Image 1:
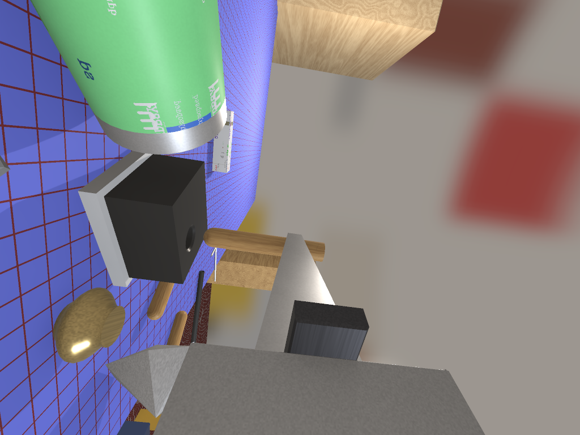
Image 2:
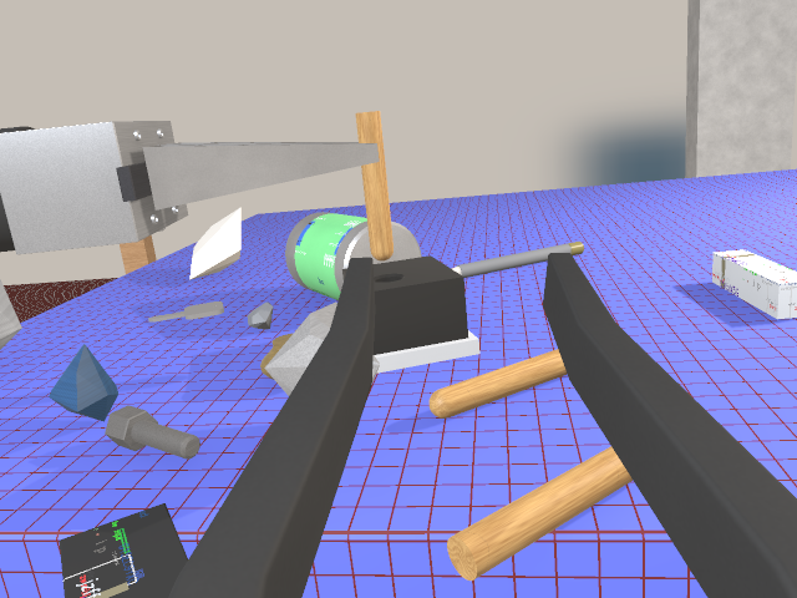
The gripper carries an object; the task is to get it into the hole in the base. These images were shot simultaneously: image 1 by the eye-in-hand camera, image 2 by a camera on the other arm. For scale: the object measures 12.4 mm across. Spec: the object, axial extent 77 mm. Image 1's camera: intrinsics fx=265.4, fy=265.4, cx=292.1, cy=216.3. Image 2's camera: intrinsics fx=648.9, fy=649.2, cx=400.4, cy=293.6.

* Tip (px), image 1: (204, 235)
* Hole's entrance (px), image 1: (190, 238)
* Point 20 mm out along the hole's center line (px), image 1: (222, 242)
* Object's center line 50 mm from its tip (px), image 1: (282, 246)
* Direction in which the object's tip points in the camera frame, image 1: [-0.99, -0.14, -0.07]
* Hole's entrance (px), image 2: (388, 277)
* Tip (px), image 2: (383, 260)
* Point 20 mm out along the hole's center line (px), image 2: (384, 241)
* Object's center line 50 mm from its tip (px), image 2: (373, 165)
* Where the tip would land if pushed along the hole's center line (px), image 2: (385, 276)
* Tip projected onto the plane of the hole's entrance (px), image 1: (189, 234)
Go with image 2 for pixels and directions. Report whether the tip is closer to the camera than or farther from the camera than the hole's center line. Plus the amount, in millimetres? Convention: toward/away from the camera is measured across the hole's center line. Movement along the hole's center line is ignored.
Farther, 4 mm
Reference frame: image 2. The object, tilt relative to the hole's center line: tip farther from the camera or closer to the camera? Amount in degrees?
0 degrees
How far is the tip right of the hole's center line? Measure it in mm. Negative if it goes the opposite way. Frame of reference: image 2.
-2
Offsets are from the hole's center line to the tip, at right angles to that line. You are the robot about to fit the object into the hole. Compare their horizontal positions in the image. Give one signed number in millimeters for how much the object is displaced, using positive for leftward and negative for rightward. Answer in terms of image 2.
+2 mm
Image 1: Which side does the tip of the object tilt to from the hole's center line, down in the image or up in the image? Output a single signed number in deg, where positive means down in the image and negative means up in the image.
0
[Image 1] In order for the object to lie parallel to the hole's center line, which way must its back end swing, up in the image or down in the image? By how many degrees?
0 degrees
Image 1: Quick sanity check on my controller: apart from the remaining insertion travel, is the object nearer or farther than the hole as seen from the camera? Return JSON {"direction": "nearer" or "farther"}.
{"direction": "nearer"}
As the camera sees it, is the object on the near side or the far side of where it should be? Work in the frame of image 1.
the near side
